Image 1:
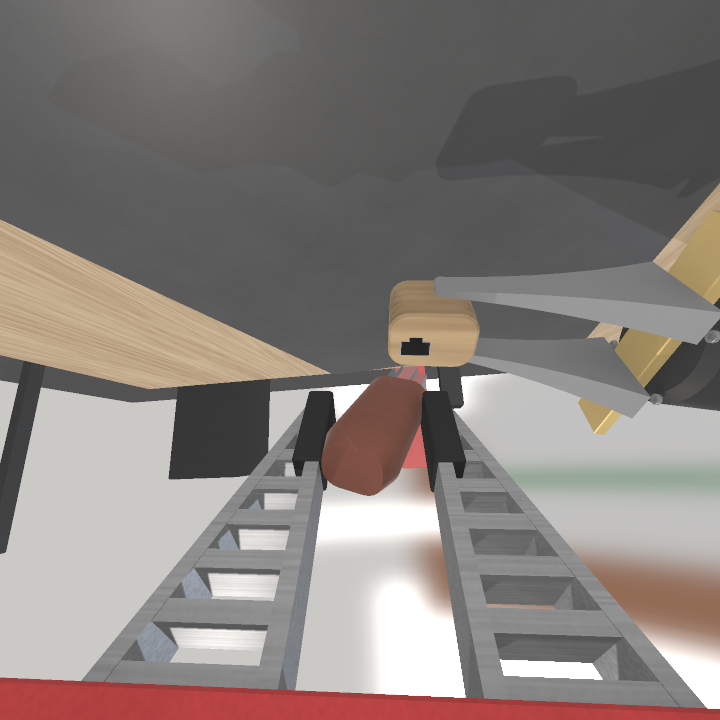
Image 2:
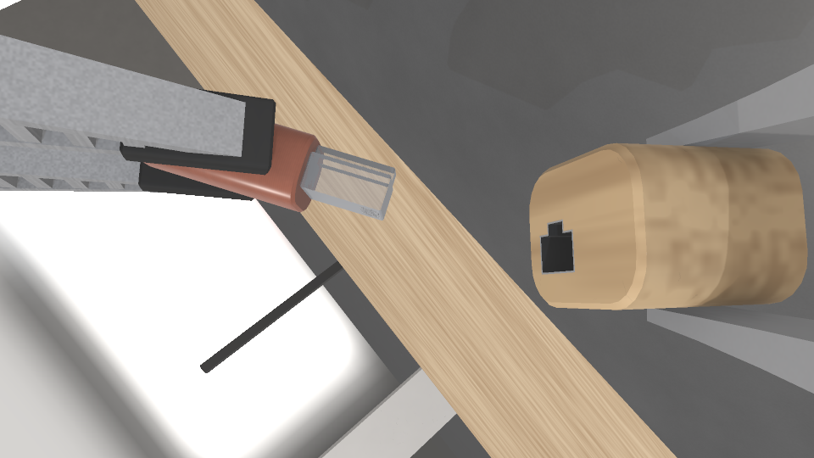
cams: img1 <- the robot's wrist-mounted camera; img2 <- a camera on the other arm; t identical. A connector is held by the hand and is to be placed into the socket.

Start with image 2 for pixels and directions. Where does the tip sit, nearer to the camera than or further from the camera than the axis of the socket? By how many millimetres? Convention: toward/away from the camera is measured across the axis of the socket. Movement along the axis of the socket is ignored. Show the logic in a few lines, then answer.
Image 2: tip at (387, 199), socket at (556, 253)
Image 1: tip at (409, 379), socket at (415, 348)
Let g be the gap along the axis, d the offset away from image 2's camera, and s the offset downward in image 2
s ≈ -10.1 mm
In image 2 it looks 30.1 mm out along the axis: 0.88 g + 0.48 d + 0.02 s = 30.1
In image 1 it looks -2.6 mm across the axis (right is positive): -0.98 d - 0.22 s = -2.6
Solving: g = 31.8 mm, d = 4.9 mm
So: Further, 4.9 mm

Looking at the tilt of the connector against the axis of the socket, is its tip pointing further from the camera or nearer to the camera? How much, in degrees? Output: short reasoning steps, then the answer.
If it were straight, the connector would be seen about 77° from end-on
It's seen about 95° from end-on
Its back end leans 95 - 77 = 18° further from the camera, so its tip points nearer to the camera
So: Nearer, 18°

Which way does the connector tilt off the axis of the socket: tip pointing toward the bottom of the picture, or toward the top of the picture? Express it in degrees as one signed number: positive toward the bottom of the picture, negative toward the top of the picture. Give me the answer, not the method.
17

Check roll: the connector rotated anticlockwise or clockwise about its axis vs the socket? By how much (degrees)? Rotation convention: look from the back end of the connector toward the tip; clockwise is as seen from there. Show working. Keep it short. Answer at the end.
Across its tip, its midline runs from (380, 221) to (394, 176)
Matched to the socket, that would run from (380, 221) to (394, 176)
So it's rolled about 0°
So: 0°
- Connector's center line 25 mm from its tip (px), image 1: (388, 412)
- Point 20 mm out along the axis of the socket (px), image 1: (417, 379)
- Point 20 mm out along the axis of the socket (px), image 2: (456, 254)
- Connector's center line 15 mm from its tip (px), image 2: (310, 175)
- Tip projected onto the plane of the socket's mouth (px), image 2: (544, 201)
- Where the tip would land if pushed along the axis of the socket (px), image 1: (407, 328)

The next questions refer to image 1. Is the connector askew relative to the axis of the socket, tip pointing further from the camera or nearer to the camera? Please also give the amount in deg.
Further, 21°

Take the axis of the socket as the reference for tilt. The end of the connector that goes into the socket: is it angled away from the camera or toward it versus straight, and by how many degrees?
Away from the camera, 21°
